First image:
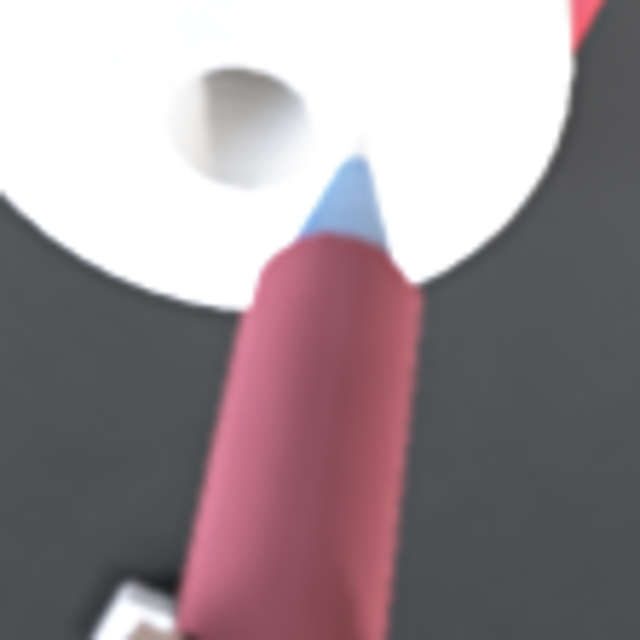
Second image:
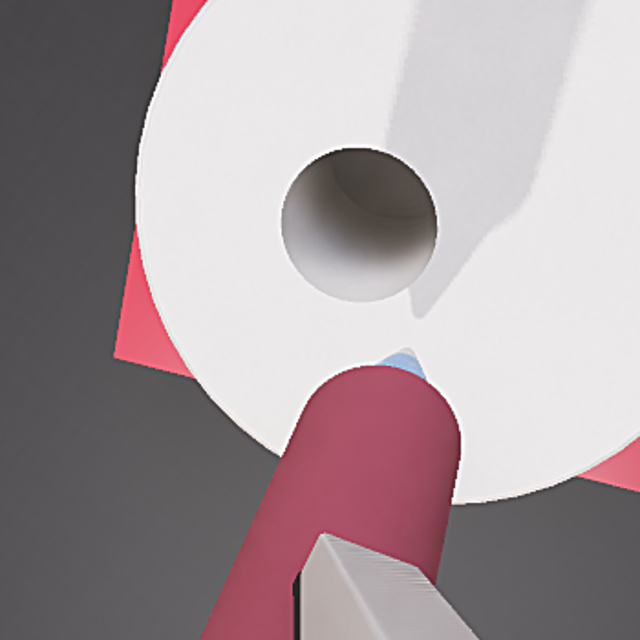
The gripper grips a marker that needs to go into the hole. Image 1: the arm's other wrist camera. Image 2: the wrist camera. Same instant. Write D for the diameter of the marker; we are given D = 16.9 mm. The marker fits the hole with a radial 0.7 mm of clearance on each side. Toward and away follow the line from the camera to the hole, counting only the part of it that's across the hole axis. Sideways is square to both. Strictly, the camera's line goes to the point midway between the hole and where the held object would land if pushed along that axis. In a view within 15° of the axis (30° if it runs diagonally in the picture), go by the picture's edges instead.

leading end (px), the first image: (361, 134)
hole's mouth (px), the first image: (241, 130)
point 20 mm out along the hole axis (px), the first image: (214, 238)
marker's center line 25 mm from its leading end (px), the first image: (338, 278)
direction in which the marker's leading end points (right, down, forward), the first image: [0.10, -0.60, 0.79]
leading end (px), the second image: (407, 354)
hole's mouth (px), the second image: (358, 226)
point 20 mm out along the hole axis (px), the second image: (334, 274)
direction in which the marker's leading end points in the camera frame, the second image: [0.15, -0.42, 0.89]
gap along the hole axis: 6 mm
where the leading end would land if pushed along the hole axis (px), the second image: (412, 339)
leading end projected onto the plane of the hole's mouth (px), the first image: (366, 106)
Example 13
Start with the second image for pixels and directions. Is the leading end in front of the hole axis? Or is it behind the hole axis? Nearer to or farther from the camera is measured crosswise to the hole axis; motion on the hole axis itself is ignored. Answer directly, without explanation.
behind
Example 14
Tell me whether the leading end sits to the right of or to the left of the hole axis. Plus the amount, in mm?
11 mm right
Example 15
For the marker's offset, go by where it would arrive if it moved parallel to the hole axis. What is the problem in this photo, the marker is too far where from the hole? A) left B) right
B
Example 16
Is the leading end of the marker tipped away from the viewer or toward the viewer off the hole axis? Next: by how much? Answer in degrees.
0°
